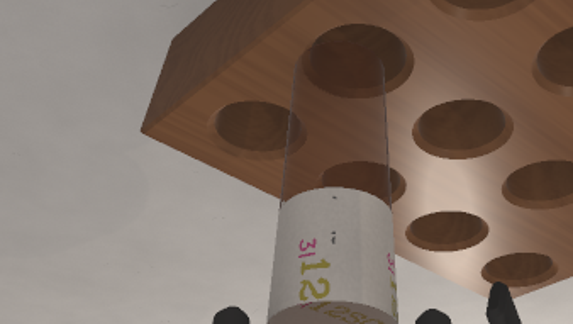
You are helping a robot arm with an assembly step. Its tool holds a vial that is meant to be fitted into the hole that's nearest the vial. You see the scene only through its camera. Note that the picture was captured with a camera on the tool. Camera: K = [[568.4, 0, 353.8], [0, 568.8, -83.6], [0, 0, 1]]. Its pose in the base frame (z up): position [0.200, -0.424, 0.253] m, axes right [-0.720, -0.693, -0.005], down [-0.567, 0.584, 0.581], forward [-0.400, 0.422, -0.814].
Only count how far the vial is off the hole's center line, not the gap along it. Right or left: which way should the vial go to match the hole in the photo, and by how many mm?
Right, 5.1 mm
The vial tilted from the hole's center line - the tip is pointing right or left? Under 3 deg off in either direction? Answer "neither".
neither
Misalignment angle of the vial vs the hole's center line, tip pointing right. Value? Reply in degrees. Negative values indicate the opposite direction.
0
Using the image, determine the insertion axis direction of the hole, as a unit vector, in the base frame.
[0.00, 0.00, -1.00]
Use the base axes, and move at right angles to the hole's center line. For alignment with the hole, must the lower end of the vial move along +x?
No
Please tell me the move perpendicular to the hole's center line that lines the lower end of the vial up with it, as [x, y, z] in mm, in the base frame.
[-2.2, -5.1, 0.0]
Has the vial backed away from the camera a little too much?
Yes
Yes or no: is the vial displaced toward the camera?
No
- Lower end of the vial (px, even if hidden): x=339, y=69
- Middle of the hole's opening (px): x=358, y=63
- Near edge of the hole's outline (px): x=359, y=29
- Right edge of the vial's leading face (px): x=379, y=69
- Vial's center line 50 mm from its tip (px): x=334, y=262
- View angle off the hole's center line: 50 deg
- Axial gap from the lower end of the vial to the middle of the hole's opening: 0.4 mm
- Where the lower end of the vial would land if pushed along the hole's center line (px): x=339, y=68
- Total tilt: 1 deg
